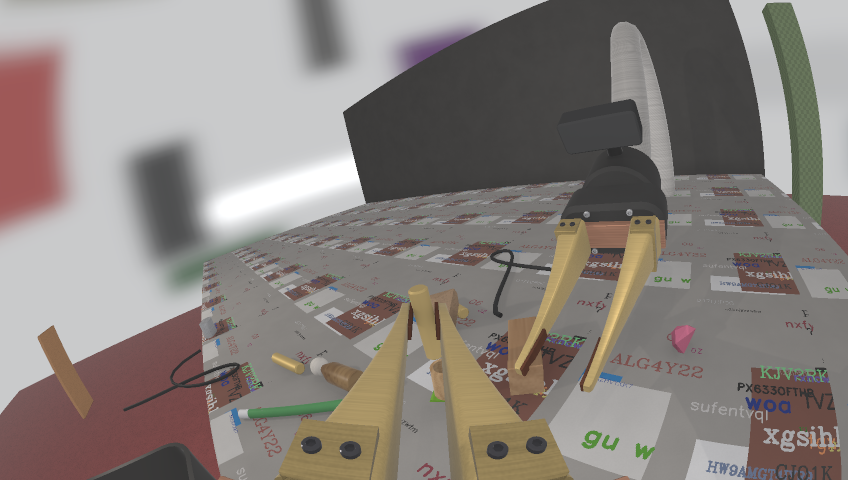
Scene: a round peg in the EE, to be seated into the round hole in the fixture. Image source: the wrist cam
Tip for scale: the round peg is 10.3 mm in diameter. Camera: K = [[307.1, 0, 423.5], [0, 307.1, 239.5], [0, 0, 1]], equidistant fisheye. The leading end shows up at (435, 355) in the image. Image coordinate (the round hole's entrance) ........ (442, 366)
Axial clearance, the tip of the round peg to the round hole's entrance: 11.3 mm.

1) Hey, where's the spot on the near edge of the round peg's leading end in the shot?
(436, 359)
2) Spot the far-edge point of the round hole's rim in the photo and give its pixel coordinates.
(441, 360)
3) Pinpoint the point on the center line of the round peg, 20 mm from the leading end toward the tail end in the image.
(427, 326)
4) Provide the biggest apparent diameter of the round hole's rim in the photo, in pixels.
20 px
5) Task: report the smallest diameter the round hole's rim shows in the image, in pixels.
12 px
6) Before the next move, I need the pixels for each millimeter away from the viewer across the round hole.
1.0
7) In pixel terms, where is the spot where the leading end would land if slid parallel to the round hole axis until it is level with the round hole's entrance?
(438, 370)
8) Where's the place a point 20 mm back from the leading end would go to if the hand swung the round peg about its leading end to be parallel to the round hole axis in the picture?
(430, 325)
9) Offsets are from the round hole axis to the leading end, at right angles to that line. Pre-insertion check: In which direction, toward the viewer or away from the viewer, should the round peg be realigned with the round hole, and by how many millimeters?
Away from the viewer, 3 mm
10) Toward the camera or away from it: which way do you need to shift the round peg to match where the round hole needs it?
Away
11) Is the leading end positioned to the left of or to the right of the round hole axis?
left
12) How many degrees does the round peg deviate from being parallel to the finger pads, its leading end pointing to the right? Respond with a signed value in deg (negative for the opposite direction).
13
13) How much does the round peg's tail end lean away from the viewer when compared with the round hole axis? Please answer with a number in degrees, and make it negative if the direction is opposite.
1
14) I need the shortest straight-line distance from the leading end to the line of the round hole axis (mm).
4 mm
